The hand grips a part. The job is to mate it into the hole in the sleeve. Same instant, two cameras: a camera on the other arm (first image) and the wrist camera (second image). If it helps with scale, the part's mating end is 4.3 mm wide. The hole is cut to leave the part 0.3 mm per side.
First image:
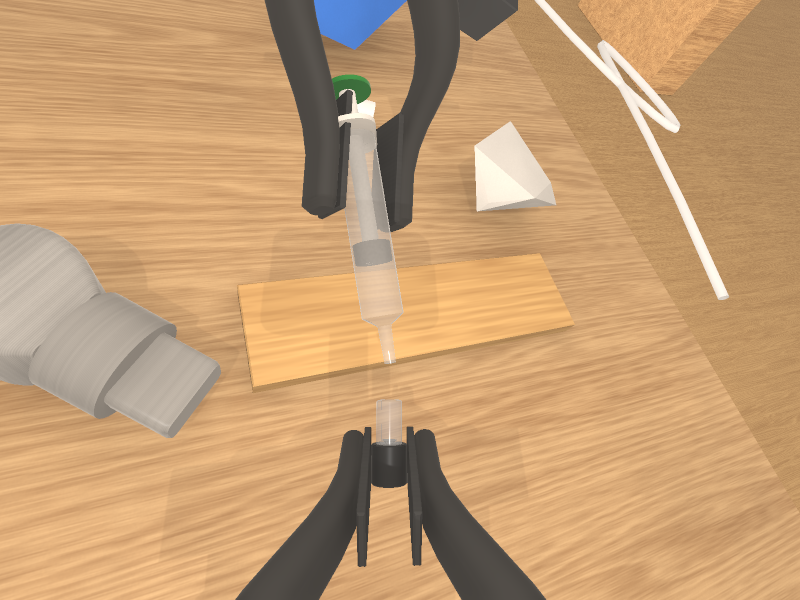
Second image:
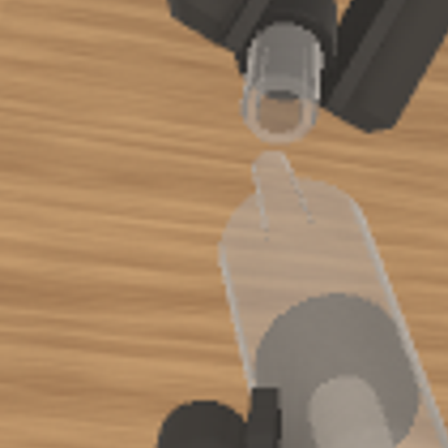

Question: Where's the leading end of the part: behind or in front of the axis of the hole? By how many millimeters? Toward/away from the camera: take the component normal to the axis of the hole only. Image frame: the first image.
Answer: behind, 0.1 mm
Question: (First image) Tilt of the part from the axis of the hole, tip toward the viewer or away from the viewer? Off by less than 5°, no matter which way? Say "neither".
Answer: away
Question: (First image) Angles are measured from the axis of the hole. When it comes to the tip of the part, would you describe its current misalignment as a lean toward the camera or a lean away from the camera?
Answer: Away
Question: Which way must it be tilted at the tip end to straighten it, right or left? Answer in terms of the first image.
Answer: left
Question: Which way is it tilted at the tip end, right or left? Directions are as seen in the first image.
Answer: right
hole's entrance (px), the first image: (389, 400)
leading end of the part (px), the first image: (390, 363)
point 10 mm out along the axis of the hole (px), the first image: (389, 366)
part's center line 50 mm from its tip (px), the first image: (365, 205)
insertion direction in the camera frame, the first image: [0.00, 0.98, -0.18]
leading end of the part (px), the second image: (270, 166)
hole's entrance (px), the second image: (279, 111)
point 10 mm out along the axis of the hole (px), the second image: (273, 160)
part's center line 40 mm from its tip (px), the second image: (348, 425)
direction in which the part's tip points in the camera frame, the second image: [-0.22, -0.30, 0.93]
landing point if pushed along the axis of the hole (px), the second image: (276, 111)
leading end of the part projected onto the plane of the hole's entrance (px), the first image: (390, 400)
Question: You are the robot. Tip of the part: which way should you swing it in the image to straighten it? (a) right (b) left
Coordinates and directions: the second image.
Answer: a
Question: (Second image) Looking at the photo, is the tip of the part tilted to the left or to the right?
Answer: To the left.
